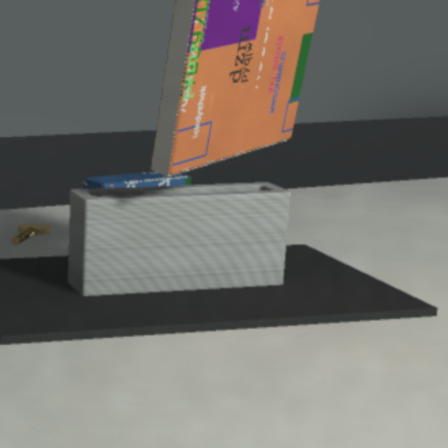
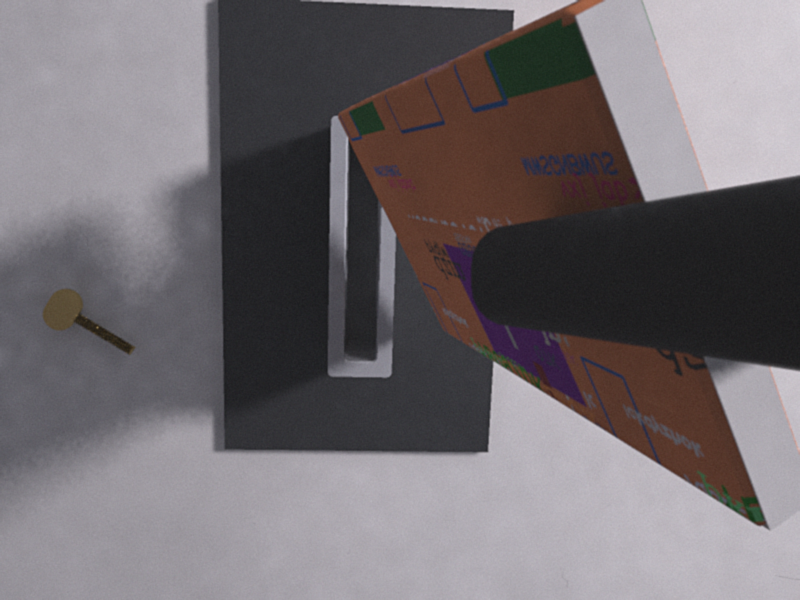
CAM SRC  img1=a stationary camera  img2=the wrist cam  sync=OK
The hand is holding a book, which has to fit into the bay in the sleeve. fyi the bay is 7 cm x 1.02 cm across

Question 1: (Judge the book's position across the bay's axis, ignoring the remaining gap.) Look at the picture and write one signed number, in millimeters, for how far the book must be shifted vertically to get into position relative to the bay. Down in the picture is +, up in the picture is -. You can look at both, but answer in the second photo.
+10.2 mm
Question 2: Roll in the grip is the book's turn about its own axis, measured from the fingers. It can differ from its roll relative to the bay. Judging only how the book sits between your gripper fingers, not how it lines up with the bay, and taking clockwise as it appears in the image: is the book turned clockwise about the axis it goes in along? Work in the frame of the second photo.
No
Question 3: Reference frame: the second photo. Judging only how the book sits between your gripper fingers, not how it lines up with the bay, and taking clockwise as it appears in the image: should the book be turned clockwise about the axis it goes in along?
Yes
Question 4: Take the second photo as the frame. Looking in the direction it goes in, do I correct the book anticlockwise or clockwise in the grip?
clockwise
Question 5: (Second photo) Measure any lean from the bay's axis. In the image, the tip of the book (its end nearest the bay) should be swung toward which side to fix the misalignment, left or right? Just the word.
right
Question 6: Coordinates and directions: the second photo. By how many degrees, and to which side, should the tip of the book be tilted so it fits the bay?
13° to the right
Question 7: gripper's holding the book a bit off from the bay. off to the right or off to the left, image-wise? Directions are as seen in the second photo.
to the right
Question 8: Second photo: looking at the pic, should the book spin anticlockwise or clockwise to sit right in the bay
clockwise
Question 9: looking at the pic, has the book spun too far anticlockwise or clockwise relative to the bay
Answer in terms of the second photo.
anticlockwise
